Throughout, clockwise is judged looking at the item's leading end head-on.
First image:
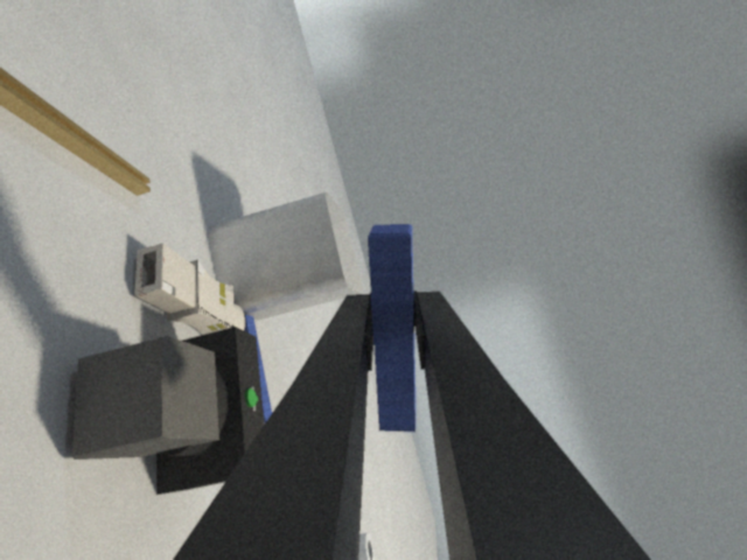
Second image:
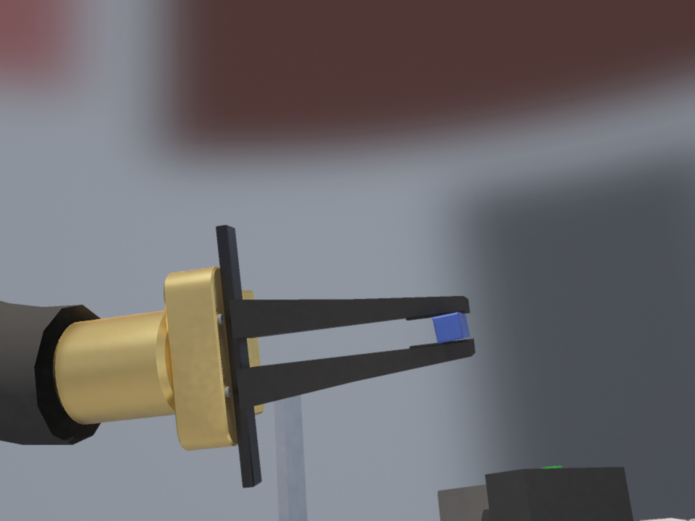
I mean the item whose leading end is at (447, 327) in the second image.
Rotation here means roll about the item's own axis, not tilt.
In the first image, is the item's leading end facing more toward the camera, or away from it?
away
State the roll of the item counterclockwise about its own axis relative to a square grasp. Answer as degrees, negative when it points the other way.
5
